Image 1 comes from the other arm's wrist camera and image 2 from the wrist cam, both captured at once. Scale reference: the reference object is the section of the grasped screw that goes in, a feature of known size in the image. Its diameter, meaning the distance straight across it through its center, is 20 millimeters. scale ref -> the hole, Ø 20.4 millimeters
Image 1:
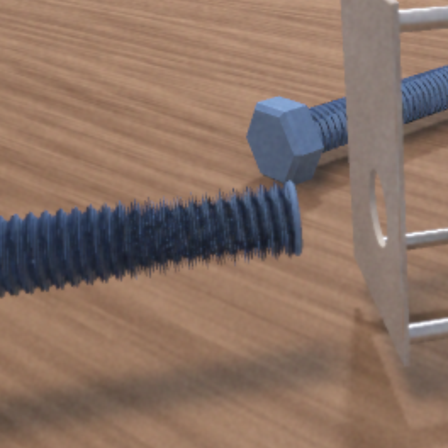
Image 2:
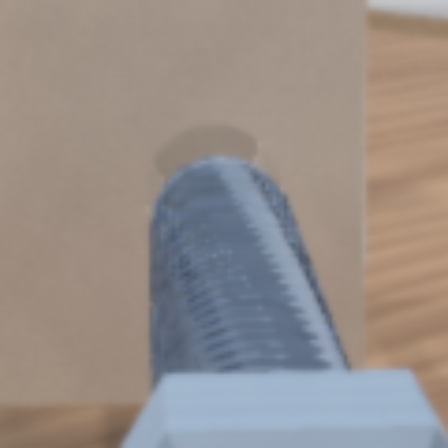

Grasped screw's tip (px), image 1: (296, 217)
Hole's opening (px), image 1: (377, 207)
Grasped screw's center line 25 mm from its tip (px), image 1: (196, 231)
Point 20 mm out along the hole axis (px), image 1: (301, 217)
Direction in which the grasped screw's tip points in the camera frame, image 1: [0.97, -0.11, 0.21]
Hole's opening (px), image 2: (213, 190)
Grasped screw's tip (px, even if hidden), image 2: (220, 224)
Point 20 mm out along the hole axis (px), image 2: (219, 224)
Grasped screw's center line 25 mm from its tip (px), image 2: (230, 276)
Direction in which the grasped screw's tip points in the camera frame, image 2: [-0.04, -0.15, 0.99]
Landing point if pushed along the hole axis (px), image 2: (213, 189)
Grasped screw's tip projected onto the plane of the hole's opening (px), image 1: (377, 207)
